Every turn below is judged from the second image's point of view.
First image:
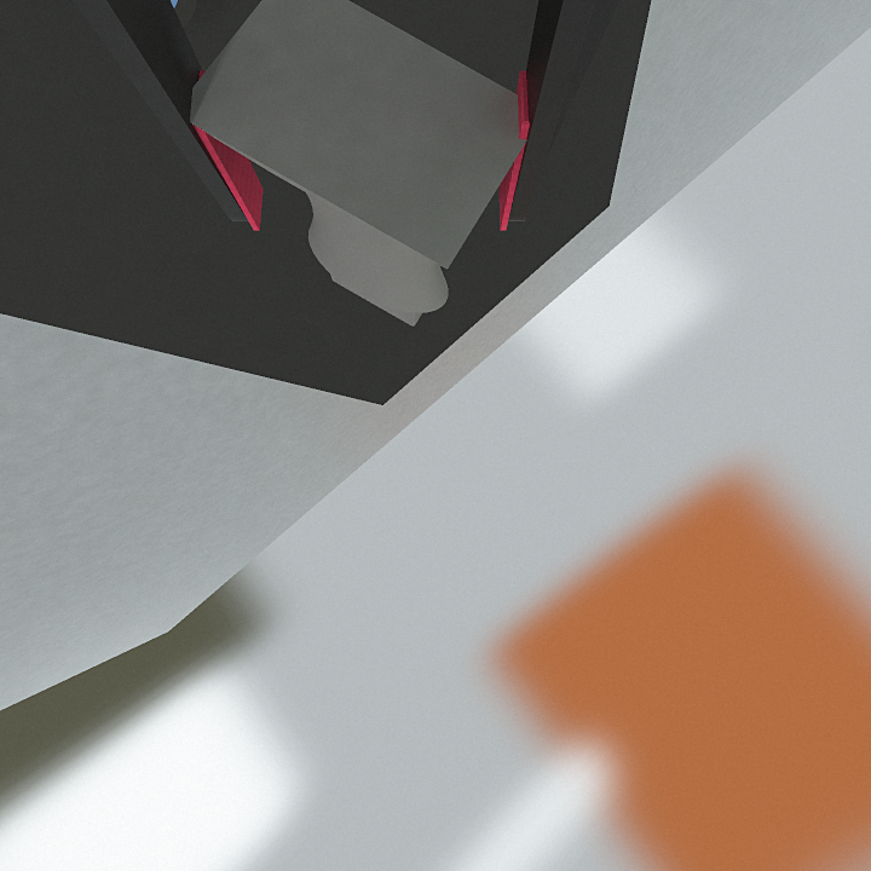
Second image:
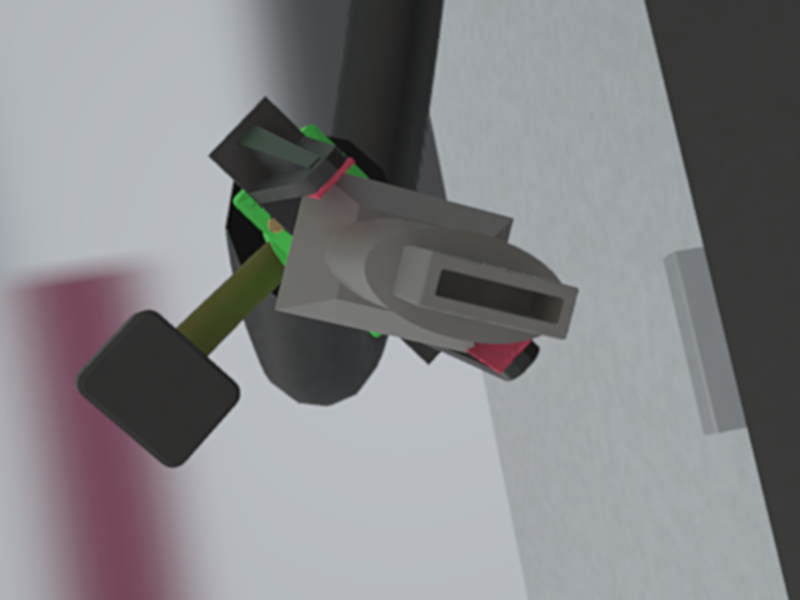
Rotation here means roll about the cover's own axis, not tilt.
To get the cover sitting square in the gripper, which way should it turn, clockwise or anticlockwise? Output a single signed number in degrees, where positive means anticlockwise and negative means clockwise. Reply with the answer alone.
-30
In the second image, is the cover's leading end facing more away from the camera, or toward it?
toward
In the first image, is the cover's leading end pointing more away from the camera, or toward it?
away
